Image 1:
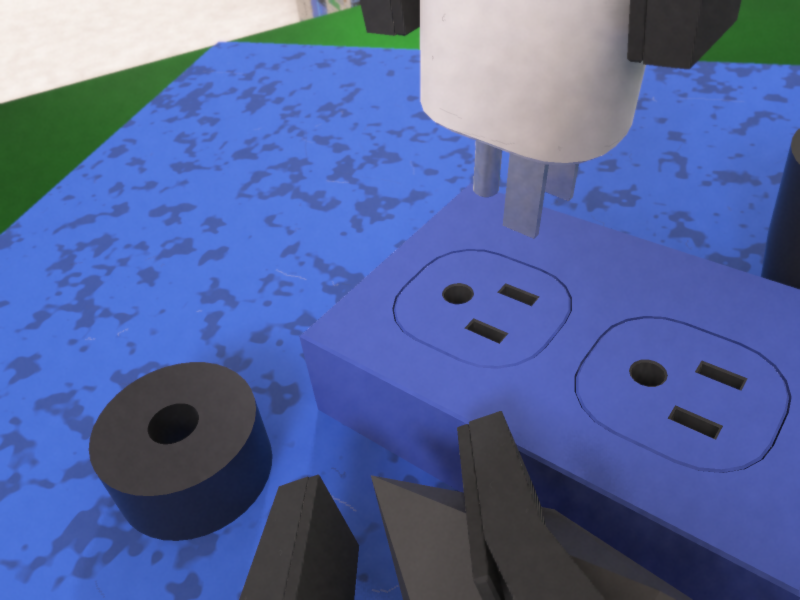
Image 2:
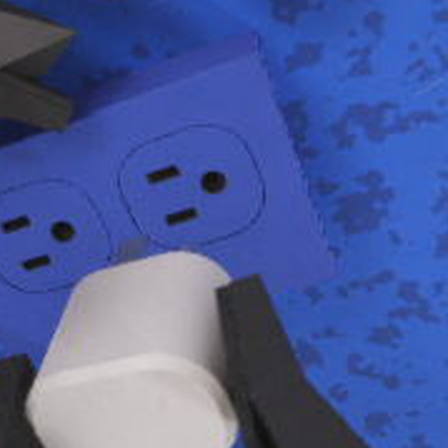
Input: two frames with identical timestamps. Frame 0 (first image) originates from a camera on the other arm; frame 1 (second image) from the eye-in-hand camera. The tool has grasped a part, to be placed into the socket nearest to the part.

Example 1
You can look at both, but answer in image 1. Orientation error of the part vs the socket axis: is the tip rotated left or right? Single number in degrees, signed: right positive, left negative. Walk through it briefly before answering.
Tip at (513, 202)
30 mm back along its center line: (530, 45)
If it were straight, that would be at (517, 41)
The difference has a component of 13.2 px right
At about 6.64 px/mm, that's 13.2 / 6.64 = 2.0 mm
Its rear end leans asin(2.0 / 30) = 4° that way, so its tip points left
So: -4
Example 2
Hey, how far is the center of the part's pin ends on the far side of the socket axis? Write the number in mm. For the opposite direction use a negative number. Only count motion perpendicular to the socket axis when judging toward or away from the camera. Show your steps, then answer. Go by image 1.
Image 1: tip at (513, 202), socket at (481, 303)
Image 2: tip at (166, 258), socket at (191, 189)
Let g be the gap along the axis, d the offset away from image 1's camera, and s the offset to the right in image 1
s ≈ 6.1 mm
In image 1 it looks 18.3 mm out along the axis: 0.73 g + 0.68 d - 0.02 s = 18.3
In image 2 it looks -4.9 mm across the axis (right is positive): 0.8 d - 0.6 s = -4.9
Solving: g = 26.7 mm, d = -1.6 mm
So: -1.6
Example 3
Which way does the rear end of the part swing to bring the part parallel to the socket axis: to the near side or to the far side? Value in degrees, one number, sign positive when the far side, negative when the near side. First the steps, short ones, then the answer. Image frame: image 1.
If it were straight, the part would be seen about 55° from end-on
It's seen about 52° from end-on
Its rear end leans 55 - 52 = 3° to the near side, so its tip points to the far side
So: 3
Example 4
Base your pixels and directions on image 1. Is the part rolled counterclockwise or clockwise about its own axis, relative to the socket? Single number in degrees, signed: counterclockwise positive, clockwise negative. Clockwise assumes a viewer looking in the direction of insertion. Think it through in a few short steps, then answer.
Across its tip, its midline runs from (475, 186) to (553, 218)
Matched to the socket, that would run from (475, 186) to (553, 218)
So it's rolled about 0°
So: 0
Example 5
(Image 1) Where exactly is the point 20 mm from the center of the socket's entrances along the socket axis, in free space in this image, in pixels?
(480, 226)
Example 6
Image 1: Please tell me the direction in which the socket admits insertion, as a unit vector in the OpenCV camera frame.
[0.09, 0.74, 0.67]
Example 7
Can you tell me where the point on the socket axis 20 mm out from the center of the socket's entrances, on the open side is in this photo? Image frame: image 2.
(190, 228)
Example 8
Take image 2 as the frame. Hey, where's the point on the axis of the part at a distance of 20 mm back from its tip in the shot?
(153, 313)
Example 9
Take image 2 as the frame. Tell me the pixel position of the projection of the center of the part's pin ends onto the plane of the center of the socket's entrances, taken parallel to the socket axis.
(171, 203)
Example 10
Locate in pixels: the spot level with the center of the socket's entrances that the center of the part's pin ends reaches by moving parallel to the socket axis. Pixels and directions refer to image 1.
(510, 308)
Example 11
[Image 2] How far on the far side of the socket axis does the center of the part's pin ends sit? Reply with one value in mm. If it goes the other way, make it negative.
4.1
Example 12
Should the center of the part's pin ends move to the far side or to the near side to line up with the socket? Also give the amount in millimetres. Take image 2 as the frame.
4.1 mm to the near side
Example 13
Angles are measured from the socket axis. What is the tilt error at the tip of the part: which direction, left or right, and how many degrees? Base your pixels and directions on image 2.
Right, 5°
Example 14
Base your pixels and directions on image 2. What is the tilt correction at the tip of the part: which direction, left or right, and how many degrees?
Left, 5°
